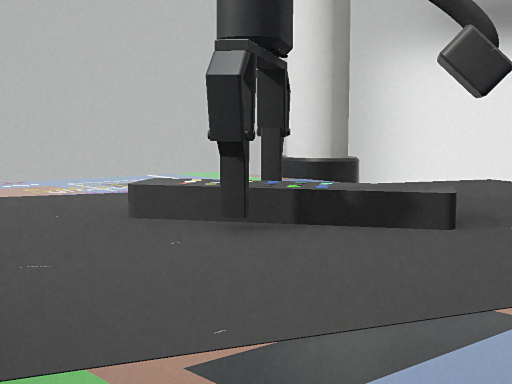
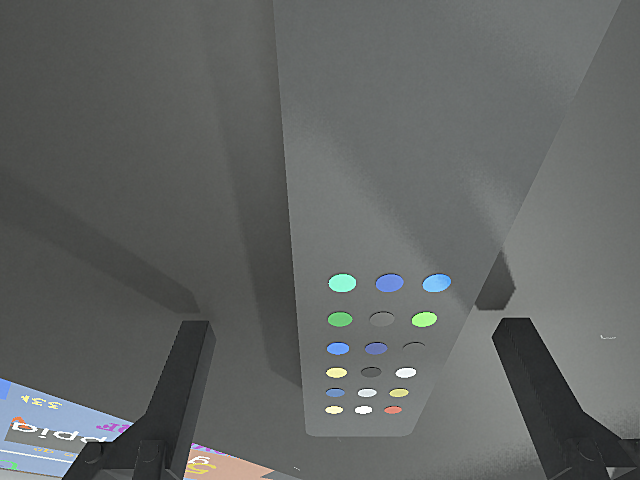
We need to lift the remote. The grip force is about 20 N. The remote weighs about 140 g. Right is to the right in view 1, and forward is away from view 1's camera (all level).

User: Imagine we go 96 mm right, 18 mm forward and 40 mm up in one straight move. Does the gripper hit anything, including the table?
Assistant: No.
